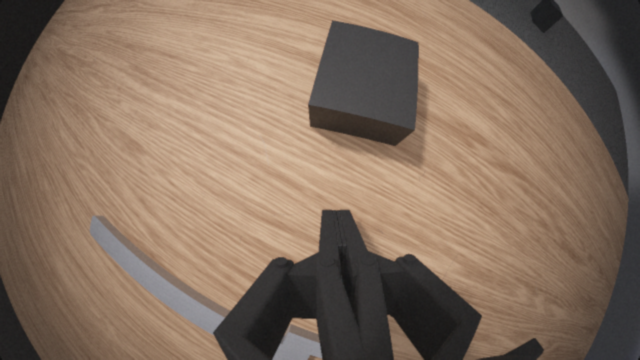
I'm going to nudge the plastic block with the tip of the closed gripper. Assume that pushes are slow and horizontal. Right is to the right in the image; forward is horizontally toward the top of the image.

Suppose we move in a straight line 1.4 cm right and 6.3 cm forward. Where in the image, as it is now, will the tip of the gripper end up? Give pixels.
[357, 118]

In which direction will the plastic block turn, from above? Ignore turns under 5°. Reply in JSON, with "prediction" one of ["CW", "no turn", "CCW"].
{"prediction": "no turn"}

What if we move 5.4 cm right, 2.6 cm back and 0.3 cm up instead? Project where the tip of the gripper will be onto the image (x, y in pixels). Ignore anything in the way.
[426, 268]
